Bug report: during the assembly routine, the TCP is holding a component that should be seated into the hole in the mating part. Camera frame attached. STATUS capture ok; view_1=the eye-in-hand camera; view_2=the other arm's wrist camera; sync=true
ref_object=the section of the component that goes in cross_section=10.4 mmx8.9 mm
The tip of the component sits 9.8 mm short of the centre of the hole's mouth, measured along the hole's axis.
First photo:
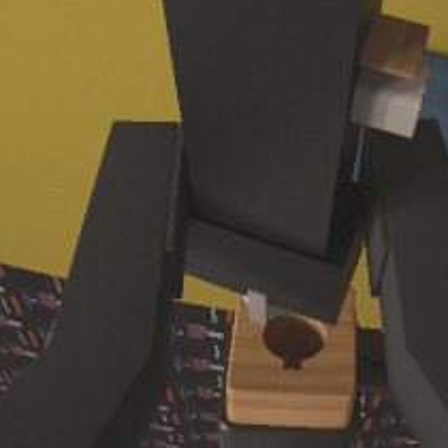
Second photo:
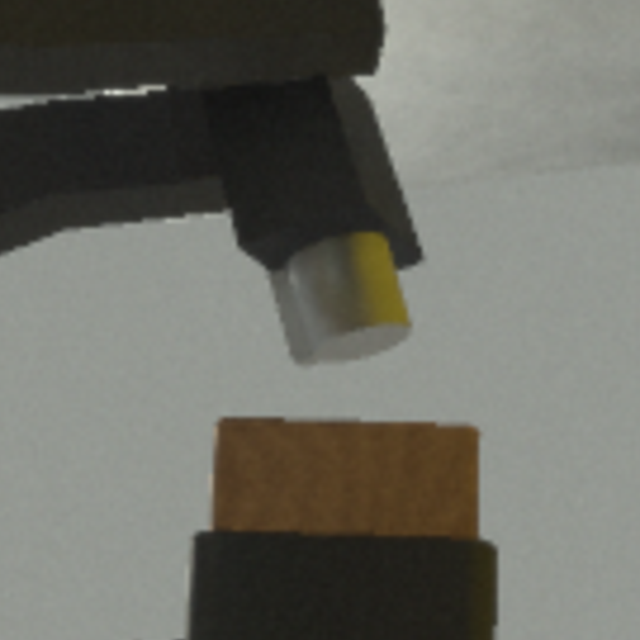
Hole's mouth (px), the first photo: (294, 335)
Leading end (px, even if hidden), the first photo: (273, 286)
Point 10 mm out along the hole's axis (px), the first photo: (297, 292)
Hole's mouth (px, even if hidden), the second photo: (346, 447)
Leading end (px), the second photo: (361, 344)
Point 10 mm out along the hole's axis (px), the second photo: (350, 329)
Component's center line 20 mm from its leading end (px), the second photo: (300, 130)
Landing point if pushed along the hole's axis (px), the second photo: (358, 458)
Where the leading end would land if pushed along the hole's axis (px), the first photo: (272, 328)
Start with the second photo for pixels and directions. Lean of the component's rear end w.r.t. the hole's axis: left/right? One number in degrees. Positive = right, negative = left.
-17
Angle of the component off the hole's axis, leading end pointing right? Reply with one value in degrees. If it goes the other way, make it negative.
17
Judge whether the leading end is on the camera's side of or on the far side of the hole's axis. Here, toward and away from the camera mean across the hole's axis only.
Far side
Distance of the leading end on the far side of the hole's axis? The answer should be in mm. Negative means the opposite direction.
3.2
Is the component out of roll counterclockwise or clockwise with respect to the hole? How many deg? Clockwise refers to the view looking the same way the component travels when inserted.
Clockwise, 17°
